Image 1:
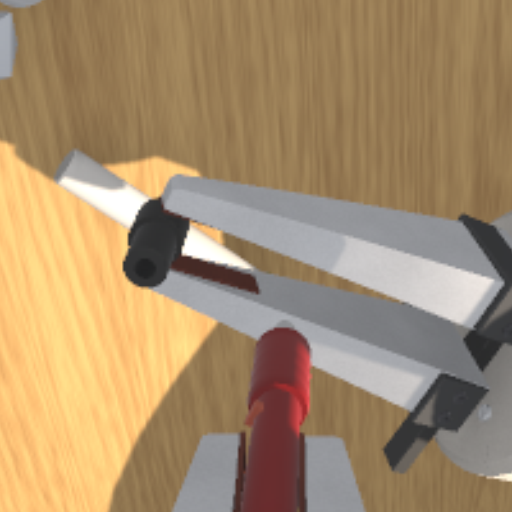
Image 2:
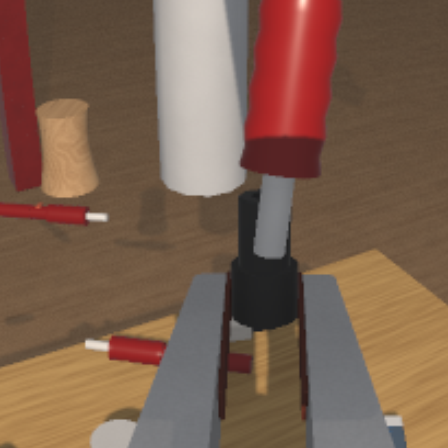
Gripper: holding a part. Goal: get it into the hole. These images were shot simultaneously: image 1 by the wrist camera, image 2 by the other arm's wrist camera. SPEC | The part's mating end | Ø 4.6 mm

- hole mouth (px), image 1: (145, 268)
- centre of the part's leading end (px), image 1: (285, 329)
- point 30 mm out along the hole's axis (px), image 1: (118, 340)
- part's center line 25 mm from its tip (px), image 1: (280, 378)
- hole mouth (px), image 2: (264, 195)
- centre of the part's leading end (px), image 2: (268, 253)
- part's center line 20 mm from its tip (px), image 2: (286, 119)
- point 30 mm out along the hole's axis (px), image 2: (264, 36)
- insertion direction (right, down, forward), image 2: [-0.01, 0.96, 0.28]
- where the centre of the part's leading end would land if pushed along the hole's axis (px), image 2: (268, 256)
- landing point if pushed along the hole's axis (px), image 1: (285, 328)

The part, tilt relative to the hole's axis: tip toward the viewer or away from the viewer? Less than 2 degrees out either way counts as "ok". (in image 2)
toward

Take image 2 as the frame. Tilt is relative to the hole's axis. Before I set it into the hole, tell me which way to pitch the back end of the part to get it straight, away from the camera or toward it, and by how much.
Toward the camera by 3°

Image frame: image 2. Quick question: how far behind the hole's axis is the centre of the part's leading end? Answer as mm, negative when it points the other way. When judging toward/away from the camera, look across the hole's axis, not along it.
-34

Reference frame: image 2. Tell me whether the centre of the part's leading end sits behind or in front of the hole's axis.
in front

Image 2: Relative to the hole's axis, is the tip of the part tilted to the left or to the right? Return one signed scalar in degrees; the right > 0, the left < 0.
-7

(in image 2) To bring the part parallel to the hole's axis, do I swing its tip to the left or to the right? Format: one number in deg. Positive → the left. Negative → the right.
-7
